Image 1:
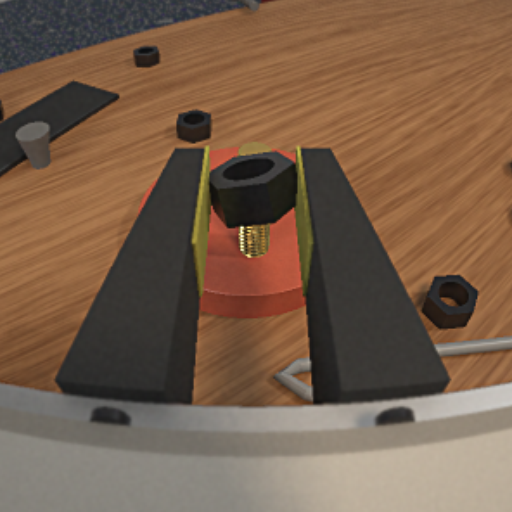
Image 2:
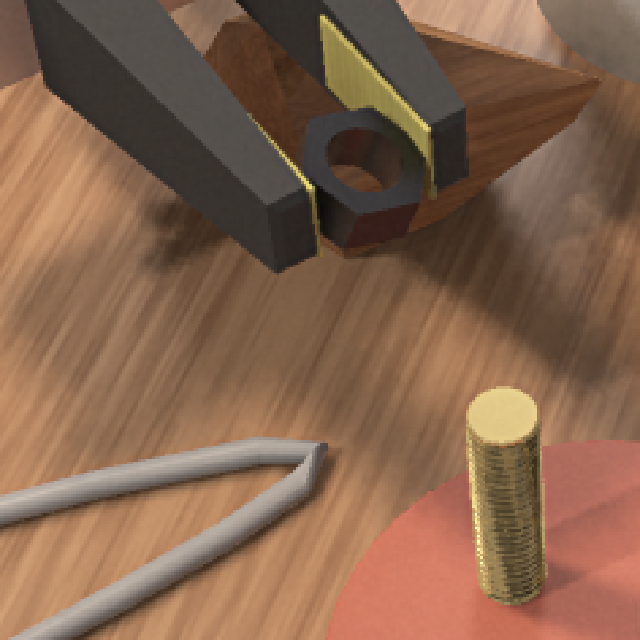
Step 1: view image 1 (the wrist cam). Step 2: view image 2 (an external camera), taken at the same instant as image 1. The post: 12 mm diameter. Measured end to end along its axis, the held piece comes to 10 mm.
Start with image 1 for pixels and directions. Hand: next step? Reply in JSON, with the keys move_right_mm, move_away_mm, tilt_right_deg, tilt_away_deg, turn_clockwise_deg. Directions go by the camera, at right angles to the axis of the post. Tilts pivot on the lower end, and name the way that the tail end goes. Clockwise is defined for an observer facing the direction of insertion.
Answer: {"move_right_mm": -0.8, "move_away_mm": 42.6, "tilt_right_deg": 12, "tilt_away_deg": -15, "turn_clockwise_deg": 0}
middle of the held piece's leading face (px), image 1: [257, 207]
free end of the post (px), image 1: [255, 151]
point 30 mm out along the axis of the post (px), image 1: [255, 68]
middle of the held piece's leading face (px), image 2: [349, 196]
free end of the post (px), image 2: [502, 414]
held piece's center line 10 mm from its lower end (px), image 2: [364, 160]
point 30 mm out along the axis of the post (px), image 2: [496, 290]
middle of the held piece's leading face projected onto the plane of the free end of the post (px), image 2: [355, 250]
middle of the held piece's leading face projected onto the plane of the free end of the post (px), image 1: [256, 244]

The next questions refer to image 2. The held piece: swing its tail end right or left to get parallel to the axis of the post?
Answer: left

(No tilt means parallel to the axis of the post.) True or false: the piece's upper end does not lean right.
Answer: false
